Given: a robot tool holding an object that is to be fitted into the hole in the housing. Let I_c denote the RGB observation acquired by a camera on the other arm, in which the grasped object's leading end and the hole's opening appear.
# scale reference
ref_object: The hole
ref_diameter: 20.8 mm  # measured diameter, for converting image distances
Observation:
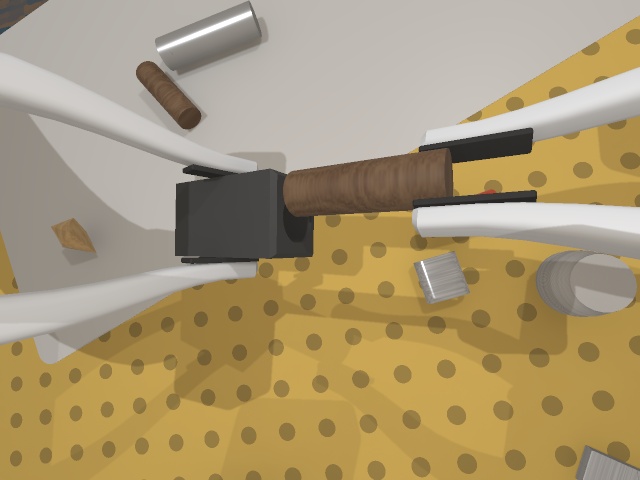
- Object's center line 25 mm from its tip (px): (352, 188)
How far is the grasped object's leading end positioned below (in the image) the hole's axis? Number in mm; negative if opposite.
-10.1
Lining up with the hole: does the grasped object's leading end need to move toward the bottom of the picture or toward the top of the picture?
Down
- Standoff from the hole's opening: 0.2 mm
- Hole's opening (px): (298, 218)
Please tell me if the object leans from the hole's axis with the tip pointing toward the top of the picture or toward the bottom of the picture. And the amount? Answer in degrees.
0°
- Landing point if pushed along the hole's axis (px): (296, 193)
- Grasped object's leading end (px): (296, 193)
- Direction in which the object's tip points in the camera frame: [-0.86, 0.01, 0.51]
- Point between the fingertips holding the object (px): (418, 182)
